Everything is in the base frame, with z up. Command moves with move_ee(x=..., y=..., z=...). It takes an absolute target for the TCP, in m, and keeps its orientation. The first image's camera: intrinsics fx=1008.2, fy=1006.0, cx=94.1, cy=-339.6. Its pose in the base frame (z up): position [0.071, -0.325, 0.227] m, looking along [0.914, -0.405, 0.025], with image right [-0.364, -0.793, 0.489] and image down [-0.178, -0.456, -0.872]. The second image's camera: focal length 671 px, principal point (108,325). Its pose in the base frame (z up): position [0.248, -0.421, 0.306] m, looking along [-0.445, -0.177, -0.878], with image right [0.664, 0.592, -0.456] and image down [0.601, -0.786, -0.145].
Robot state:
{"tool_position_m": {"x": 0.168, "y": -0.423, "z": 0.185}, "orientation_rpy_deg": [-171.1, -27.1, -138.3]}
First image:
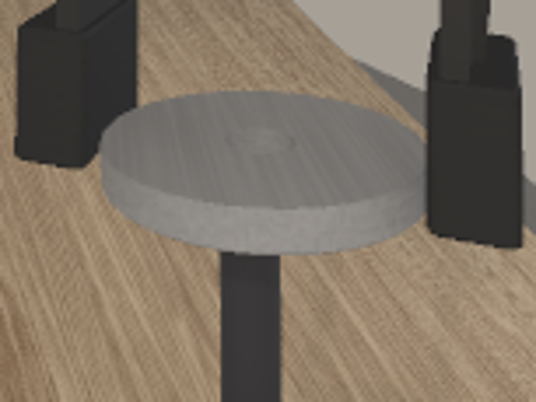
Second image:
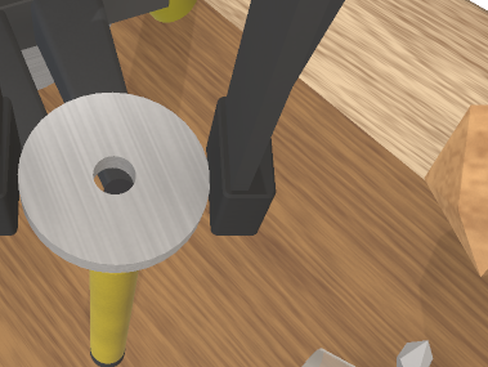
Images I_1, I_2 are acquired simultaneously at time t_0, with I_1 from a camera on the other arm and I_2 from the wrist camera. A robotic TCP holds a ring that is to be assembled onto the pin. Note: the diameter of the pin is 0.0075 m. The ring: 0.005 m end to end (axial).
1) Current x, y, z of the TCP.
{"x": 0.168, "y": -0.423, "z": 0.185}
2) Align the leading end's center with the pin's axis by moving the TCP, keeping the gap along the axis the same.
move_ee(x=0.169, y=-0.422, z=0.184)
